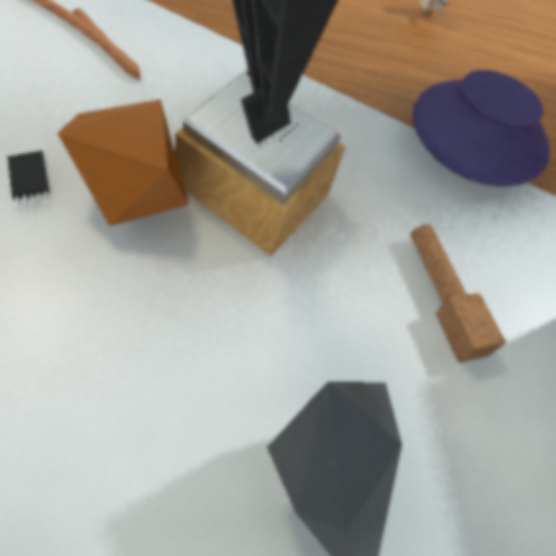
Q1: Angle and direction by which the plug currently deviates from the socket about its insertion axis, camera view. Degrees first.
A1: 19° clockwise
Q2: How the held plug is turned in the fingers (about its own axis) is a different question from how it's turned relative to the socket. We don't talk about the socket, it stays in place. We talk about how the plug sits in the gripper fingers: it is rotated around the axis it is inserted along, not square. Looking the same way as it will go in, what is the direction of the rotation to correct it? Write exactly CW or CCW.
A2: CW
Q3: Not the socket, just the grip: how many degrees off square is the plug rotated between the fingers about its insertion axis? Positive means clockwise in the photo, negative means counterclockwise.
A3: -11°
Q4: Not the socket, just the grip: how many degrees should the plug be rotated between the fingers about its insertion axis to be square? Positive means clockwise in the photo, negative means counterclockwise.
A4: 11°
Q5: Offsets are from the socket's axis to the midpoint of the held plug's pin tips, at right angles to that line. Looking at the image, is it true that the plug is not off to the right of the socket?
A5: Yes
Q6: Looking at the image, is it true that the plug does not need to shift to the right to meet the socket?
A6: No
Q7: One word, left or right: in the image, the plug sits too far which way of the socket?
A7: left
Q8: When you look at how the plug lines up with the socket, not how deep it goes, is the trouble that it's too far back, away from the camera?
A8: No
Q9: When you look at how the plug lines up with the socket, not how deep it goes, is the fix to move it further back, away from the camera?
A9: Yes
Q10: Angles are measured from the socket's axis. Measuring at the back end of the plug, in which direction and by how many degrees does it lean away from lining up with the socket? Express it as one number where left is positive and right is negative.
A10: +12°
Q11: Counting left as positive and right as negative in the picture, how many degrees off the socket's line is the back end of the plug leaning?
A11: 12°
